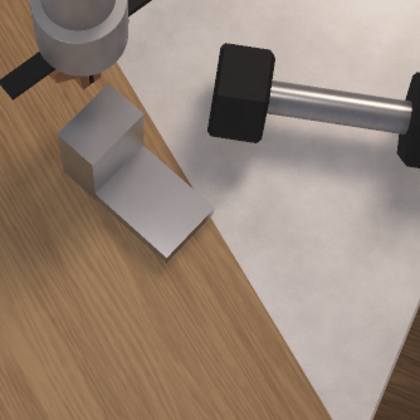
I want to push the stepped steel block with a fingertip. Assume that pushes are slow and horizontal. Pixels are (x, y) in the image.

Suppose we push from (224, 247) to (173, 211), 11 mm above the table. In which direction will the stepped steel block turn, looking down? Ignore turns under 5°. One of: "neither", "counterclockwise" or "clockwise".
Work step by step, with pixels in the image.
In the image, it goes mostly left.
The center of mass is at (117, 161). Projected to the push's height, it's at (118, 170).
The push's line passes through the center of mass.
Pushing left, through the center of mass, slides it with almost no turn.
Answer: neither
